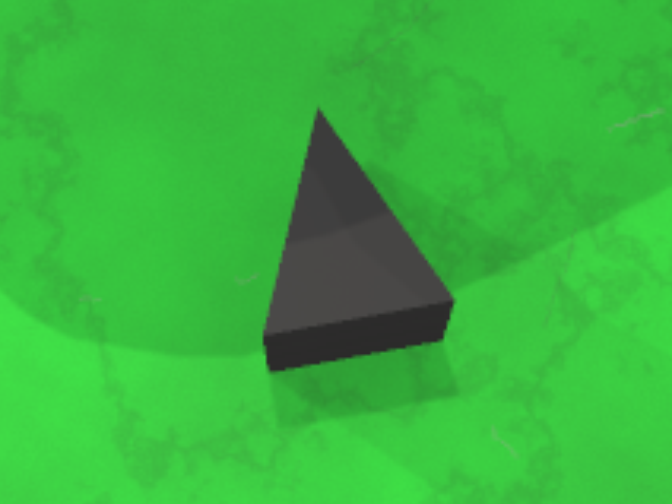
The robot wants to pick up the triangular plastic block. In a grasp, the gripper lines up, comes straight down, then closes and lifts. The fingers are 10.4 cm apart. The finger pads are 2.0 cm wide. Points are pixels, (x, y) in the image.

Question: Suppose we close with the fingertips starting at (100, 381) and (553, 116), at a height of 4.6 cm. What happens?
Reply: A finger catches its edge, and pushes it aside.
